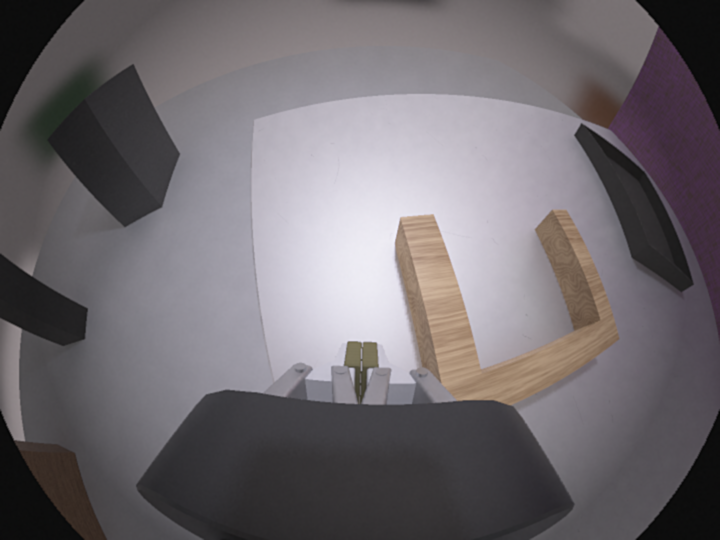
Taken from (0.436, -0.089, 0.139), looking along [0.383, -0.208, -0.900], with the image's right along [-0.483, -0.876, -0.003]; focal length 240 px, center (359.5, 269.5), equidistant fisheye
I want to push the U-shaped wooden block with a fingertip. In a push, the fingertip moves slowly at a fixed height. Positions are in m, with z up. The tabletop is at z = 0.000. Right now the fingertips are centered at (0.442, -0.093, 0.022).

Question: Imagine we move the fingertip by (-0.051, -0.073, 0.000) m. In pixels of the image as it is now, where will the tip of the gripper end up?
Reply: (521, 365)

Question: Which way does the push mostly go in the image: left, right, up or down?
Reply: right

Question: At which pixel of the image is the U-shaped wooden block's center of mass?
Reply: (532, 317)

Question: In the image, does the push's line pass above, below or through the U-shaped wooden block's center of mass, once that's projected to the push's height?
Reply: Below it

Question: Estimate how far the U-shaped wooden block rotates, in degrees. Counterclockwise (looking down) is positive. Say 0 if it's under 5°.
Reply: 14

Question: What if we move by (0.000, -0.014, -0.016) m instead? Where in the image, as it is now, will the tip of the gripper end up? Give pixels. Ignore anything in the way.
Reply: (383, 353)

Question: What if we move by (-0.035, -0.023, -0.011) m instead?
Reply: (432, 397)

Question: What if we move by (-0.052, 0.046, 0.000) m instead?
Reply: (329, 491)

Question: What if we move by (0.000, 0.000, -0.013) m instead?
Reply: (360, 364)

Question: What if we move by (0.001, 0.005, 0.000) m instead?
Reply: (351, 367)

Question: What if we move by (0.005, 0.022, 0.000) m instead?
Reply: (316, 374)
